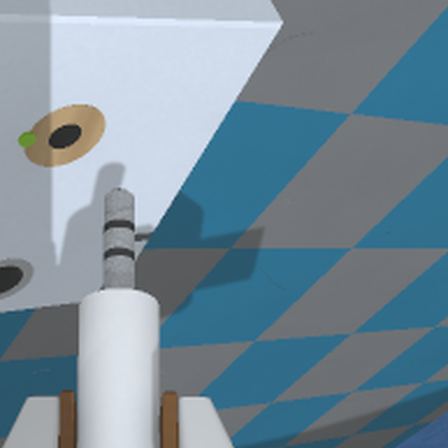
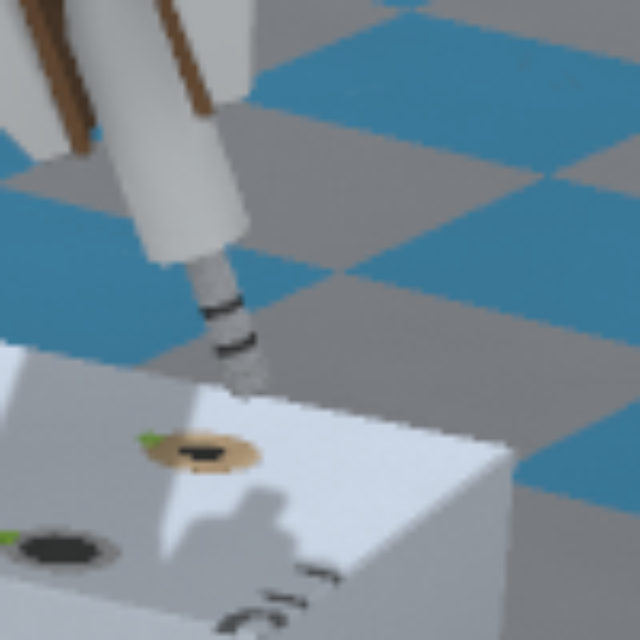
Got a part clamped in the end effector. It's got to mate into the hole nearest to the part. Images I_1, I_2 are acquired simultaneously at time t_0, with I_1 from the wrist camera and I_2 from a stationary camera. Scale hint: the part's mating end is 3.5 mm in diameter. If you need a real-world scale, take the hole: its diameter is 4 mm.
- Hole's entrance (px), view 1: [65, 136]
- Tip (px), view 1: [119, 194]
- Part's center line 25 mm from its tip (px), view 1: [118, 401]
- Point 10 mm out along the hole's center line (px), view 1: [97, 207]
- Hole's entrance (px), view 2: [202, 452]
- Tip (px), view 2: [252, 392]
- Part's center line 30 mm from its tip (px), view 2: [134, 61]
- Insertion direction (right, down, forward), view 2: [-0.05, 0.92, 0.39]
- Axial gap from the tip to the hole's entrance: 6.9 mm
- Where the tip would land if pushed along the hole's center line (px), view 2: [247, 471]
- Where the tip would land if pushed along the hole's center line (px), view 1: [97, 147]

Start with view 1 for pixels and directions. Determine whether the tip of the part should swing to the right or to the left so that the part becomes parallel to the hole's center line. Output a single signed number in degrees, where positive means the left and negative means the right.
22

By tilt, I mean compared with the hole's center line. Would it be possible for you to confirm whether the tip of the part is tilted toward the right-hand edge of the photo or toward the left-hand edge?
It is tilted toward the right-hand edge.

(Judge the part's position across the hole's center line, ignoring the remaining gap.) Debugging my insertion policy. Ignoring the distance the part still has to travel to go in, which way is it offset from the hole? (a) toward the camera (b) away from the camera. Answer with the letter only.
b

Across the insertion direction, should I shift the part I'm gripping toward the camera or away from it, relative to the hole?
I should shift it toward the camera.
